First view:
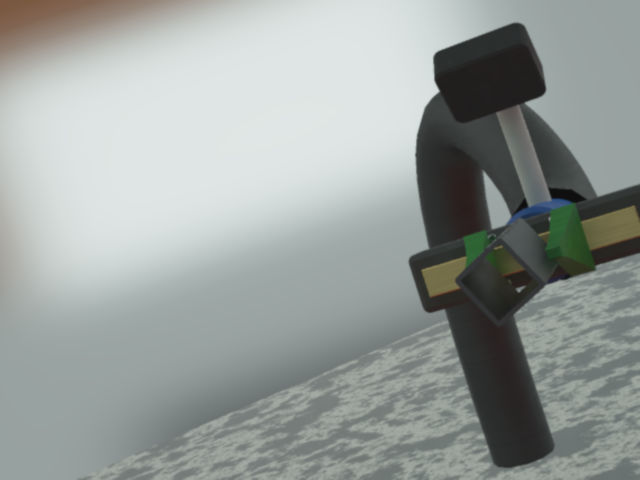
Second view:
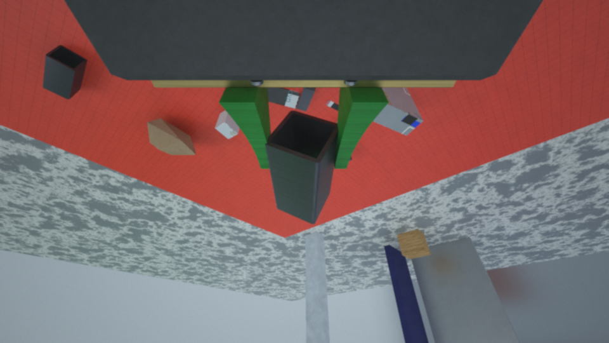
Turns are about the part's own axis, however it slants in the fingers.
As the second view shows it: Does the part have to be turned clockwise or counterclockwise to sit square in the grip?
counterclockwise
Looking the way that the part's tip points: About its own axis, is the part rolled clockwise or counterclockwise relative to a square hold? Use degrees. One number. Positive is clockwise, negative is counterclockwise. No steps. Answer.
26
